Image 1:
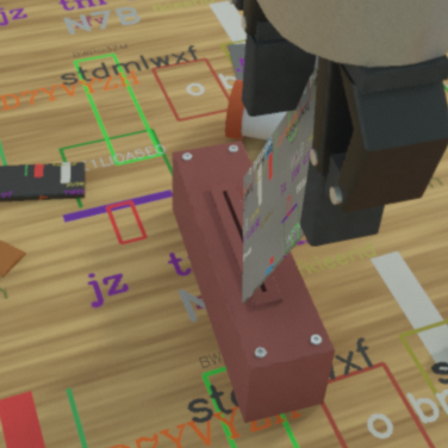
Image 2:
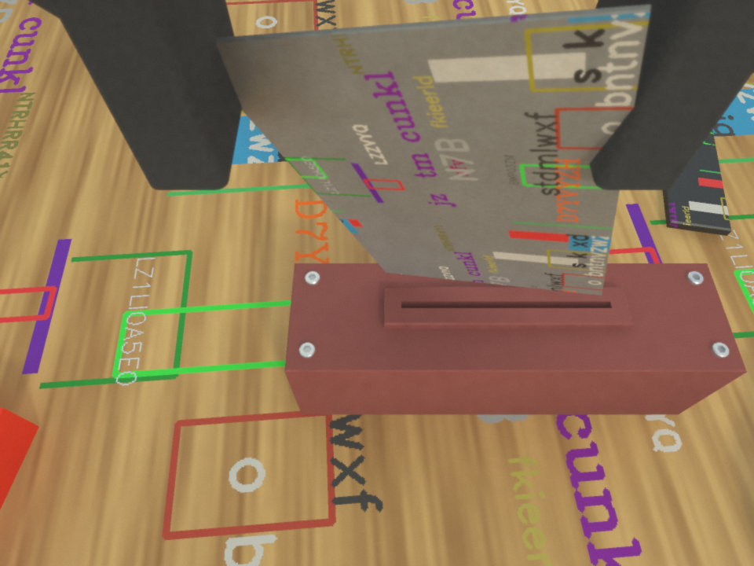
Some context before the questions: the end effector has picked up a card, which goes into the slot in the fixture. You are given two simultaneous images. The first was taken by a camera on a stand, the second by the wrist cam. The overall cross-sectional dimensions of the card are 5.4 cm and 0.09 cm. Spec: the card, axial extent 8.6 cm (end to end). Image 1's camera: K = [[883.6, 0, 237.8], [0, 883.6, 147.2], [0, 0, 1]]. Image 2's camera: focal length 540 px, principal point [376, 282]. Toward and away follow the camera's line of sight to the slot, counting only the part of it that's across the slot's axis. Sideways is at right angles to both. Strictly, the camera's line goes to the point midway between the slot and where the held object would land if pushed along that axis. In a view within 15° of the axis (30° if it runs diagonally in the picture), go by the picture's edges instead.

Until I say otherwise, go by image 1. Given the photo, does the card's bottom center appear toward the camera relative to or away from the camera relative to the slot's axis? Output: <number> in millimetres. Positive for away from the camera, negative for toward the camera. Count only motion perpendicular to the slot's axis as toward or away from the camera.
-6.8
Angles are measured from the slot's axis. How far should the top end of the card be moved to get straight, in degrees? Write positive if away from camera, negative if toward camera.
+14.2°
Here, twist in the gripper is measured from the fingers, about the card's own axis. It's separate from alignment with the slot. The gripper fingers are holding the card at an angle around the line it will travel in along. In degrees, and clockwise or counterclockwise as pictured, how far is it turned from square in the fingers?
13.0 degrees, clockwise
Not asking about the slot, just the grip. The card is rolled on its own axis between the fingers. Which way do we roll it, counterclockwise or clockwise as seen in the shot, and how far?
Counterclockwise, 13.0°
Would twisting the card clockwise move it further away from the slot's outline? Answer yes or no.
Yes
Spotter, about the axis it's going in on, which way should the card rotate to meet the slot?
Counterclockwise
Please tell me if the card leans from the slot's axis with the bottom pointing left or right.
left
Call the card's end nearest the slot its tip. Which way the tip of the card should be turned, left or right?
It should be turned to the right.
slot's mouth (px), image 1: [243, 238]
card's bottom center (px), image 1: [244, 237]
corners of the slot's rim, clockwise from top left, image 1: [222, 191], [226, 191], [267, 290], [262, 291]
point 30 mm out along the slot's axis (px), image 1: [248, 186]
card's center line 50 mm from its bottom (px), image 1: [289, 177]
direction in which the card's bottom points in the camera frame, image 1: [-0.31, 0.50, 0.81]
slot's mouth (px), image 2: [506, 304]
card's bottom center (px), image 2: [486, 281]
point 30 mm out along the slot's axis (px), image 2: [535, 238]
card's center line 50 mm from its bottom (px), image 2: [445, 185]
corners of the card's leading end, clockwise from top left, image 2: [391, 270], [595, 291], [595, 294], [391, 273]
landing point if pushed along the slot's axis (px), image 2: [481, 297]
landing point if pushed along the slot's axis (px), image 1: [242, 251]
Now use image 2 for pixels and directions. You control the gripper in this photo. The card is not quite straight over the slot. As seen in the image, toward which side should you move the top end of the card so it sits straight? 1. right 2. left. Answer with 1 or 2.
1
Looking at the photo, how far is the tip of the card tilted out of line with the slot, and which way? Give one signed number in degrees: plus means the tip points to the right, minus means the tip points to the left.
12.7°
